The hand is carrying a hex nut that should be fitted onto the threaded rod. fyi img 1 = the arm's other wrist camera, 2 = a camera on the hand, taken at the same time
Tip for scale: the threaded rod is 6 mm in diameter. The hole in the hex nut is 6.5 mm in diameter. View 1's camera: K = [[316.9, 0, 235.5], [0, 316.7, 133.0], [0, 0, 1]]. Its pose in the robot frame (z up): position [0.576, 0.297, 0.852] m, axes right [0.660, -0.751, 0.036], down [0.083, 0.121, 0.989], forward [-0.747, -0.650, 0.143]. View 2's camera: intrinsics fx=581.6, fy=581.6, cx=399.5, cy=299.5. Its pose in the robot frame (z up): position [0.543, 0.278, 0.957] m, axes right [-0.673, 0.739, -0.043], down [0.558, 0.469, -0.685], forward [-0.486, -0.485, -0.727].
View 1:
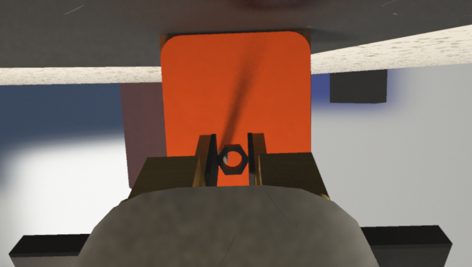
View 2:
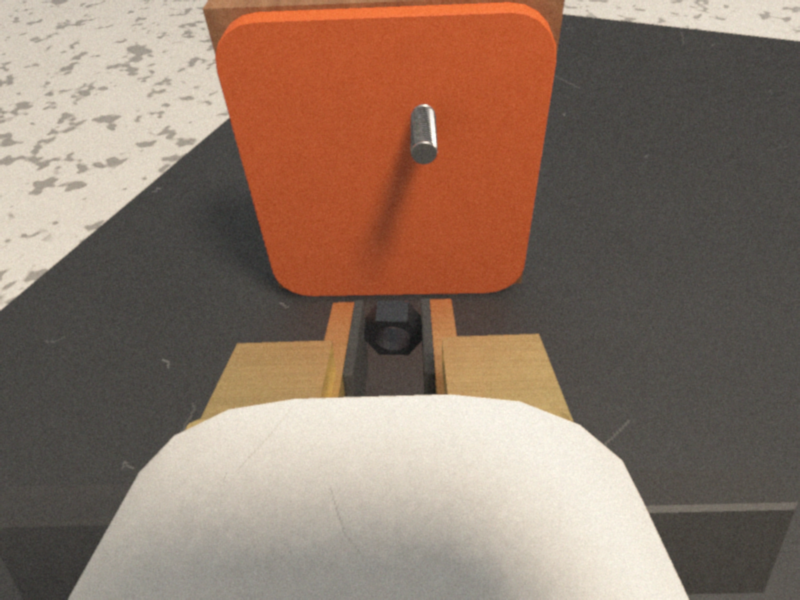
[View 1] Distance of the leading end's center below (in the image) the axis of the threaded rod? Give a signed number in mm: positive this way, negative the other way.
-10.4

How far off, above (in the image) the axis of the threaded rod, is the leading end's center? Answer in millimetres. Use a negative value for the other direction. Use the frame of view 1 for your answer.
10.4

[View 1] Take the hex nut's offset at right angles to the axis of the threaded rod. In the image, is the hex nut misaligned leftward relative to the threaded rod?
No

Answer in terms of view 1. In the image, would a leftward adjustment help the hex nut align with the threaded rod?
Yes
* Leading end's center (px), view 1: (232, 157)
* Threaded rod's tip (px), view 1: (221, 161)
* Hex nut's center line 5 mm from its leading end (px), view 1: (232, 160)
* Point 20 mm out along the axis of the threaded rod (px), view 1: (219, 172)
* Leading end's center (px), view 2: (394, 317)
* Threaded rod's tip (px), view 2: (424, 153)
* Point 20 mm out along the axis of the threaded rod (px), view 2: (425, 210)
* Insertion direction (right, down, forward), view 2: [0.02, -0.73, 0.68]
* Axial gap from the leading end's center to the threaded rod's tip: 38.6 mm
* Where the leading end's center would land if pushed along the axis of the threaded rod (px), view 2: (398, 192)
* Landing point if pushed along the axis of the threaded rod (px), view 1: (233, 139)

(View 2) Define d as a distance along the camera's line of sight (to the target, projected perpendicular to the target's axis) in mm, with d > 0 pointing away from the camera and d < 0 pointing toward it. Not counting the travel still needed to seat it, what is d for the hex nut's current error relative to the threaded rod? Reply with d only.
10.4

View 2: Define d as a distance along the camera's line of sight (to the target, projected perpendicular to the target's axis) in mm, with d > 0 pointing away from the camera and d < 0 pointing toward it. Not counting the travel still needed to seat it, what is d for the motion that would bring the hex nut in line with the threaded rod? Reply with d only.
-10.4
